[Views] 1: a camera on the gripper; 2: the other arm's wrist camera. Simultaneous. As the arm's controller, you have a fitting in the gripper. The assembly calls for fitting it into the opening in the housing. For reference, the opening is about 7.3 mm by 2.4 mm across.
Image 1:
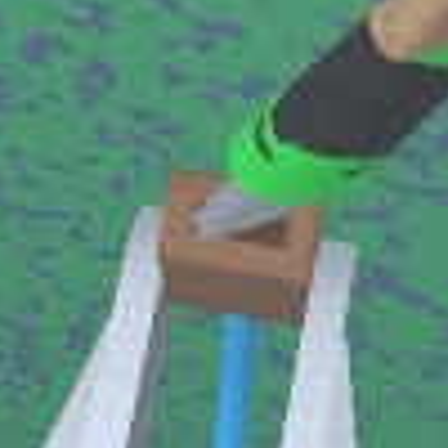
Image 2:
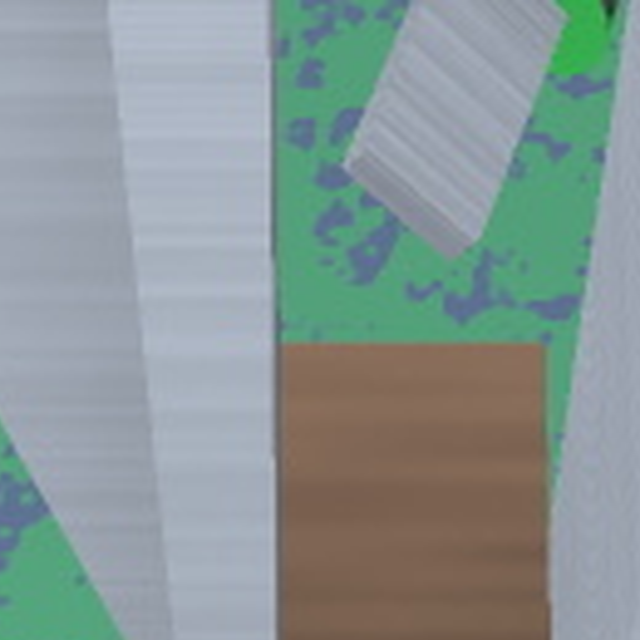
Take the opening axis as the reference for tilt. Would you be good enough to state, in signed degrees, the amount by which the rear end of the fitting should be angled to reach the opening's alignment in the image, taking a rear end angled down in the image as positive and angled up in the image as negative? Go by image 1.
+8°

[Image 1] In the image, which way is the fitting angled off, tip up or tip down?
Tip down

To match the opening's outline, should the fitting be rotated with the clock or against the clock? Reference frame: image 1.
with

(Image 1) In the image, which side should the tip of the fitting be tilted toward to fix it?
Right

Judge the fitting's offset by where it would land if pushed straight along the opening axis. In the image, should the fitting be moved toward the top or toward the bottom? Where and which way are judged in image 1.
Top
